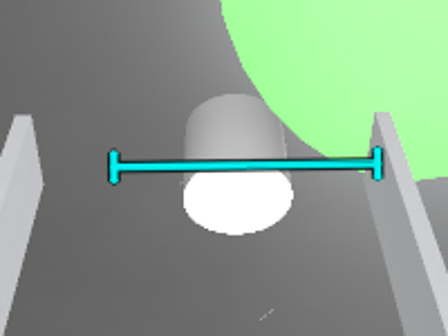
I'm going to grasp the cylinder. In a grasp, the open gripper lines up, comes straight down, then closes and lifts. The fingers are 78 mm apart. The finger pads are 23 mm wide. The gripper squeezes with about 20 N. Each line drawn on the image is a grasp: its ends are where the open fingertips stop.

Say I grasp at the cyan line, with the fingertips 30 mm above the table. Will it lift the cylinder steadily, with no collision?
No
